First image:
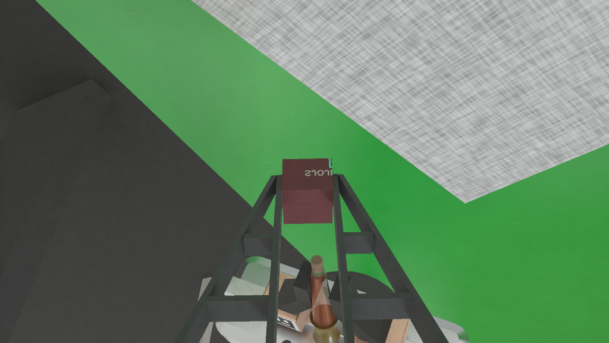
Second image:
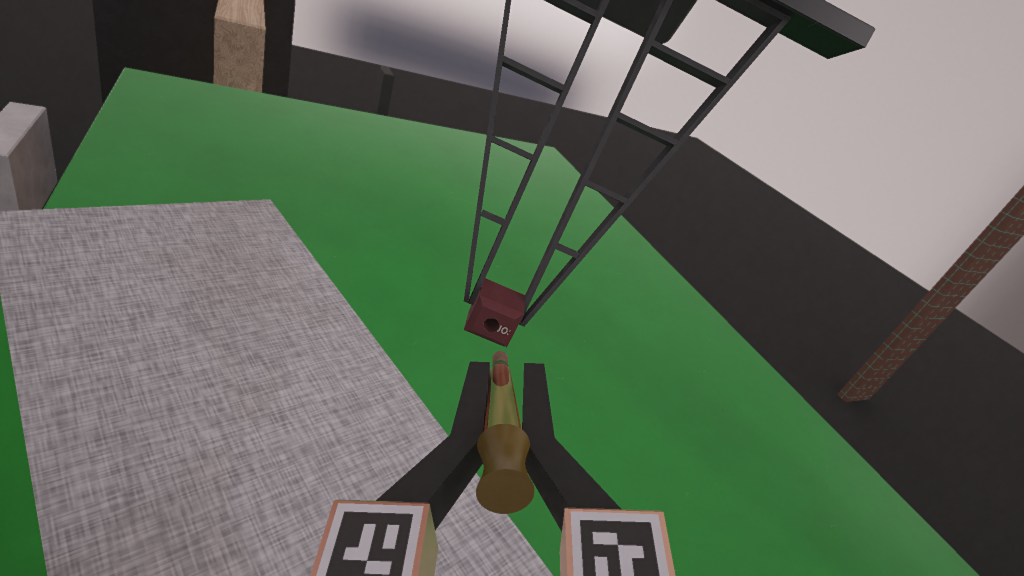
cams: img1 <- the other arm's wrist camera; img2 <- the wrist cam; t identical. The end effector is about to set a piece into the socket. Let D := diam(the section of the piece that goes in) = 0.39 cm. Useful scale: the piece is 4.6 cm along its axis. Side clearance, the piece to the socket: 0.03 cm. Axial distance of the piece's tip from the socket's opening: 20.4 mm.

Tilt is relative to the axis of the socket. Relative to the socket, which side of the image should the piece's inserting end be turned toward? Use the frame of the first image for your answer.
Right
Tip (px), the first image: (316, 259)
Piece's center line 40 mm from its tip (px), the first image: (325, 326)
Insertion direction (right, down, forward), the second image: [0.04, -0.38, 0.92]
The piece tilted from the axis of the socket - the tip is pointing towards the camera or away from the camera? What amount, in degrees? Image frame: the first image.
Away, 1°
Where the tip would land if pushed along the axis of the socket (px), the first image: (316, 217)
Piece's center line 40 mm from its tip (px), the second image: (504, 469)
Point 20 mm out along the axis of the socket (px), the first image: (307, 252)
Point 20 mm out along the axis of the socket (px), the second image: (485, 360)
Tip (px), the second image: (500, 357)
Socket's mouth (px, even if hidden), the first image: (306, 211)
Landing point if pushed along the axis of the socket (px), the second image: (504, 321)
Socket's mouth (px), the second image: (491, 325)
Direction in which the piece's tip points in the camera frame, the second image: [-0.04, -0.40, 0.91]
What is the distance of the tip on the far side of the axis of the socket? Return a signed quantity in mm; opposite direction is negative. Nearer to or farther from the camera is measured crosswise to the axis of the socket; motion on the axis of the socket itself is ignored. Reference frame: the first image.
-2.6
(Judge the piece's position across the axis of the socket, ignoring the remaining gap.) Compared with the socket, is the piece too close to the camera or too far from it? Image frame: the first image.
Too close
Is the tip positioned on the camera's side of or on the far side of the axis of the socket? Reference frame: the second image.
Camera's side
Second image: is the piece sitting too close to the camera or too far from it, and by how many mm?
too close to the camera, 1.7 mm
